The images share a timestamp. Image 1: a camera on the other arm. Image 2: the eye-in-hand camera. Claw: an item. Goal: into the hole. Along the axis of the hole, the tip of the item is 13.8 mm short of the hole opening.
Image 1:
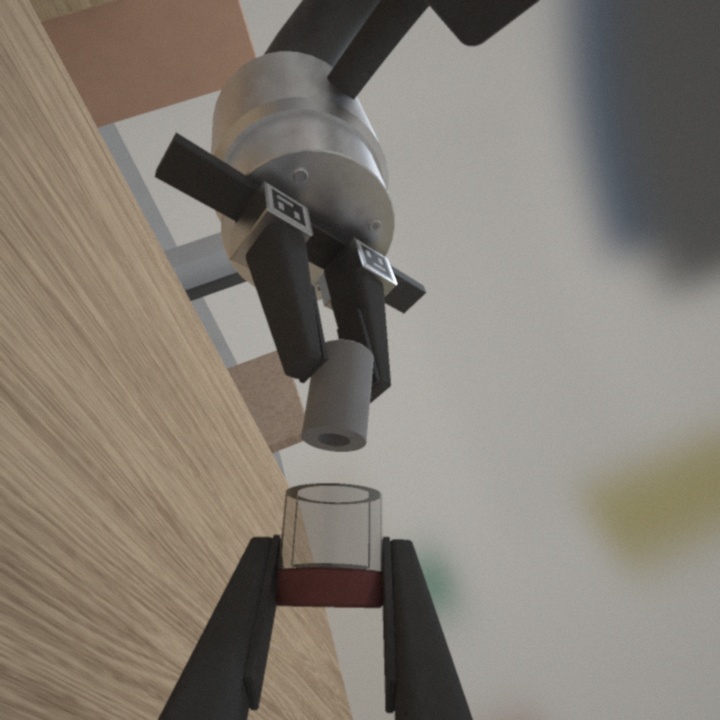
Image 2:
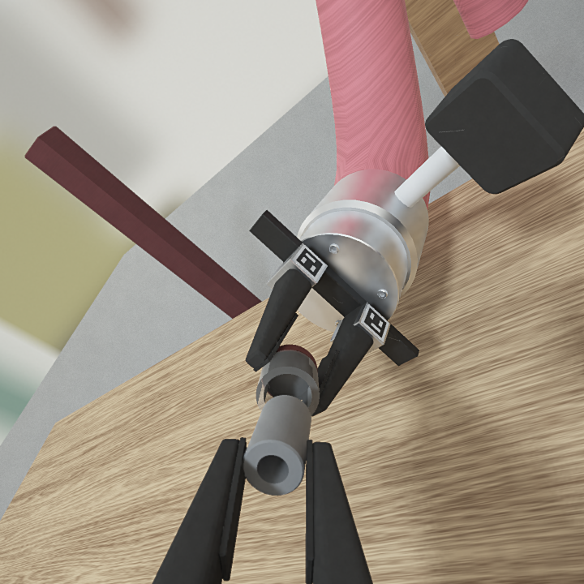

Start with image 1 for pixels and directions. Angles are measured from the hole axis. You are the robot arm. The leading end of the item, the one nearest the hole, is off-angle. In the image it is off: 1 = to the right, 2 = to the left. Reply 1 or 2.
2
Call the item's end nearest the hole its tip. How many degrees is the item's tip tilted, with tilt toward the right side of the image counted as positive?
-4°
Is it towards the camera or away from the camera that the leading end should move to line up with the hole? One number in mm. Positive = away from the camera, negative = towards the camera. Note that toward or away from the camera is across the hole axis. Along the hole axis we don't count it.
-0.6
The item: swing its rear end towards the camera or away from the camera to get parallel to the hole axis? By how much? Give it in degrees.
3° towards
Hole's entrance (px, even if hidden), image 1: (333, 494)
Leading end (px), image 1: (333, 440)
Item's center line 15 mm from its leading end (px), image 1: (340, 388)
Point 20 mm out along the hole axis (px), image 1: (337, 416)
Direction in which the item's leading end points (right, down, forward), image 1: [-0.09, 0.85, -0.52]
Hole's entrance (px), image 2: (287, 396)
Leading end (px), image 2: (286, 418)
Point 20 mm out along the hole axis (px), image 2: (284, 426)
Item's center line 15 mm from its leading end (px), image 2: (279, 445)
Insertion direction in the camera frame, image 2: [0.03, -0.21, 0.98]
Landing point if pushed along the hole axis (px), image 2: (287, 398)
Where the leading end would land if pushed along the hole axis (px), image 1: (331, 495)
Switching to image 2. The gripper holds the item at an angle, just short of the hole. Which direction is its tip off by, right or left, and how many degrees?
Right, 5 degrees
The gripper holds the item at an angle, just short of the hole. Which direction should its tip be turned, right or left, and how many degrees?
Left, 5 degrees
